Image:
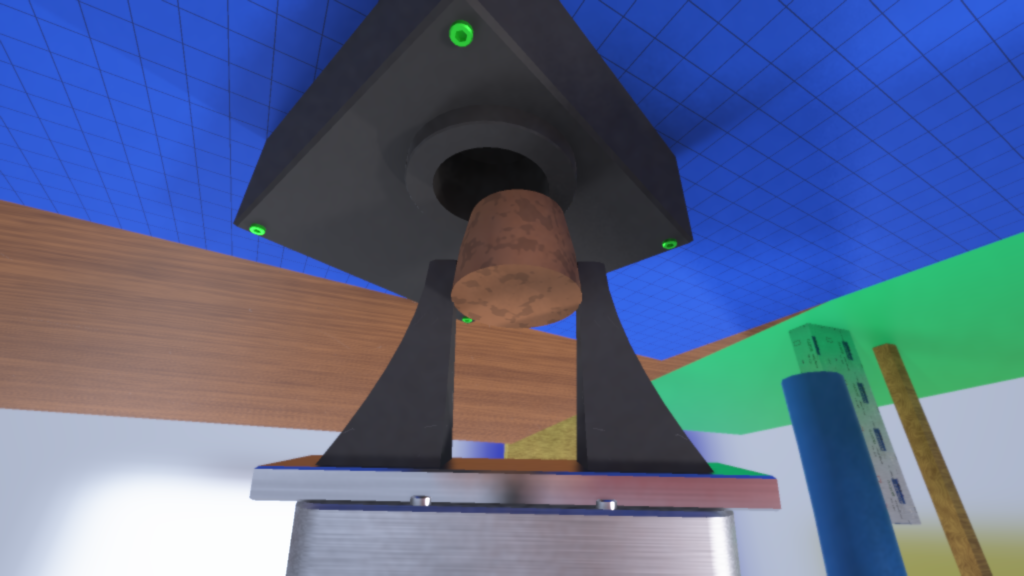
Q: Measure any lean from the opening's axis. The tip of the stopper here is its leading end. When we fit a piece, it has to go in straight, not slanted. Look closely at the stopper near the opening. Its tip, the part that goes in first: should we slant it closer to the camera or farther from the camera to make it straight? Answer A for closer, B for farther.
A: A

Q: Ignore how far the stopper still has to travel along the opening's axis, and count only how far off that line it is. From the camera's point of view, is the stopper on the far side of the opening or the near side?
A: The far side

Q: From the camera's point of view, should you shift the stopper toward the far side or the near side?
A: The near side

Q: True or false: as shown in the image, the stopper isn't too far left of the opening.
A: True
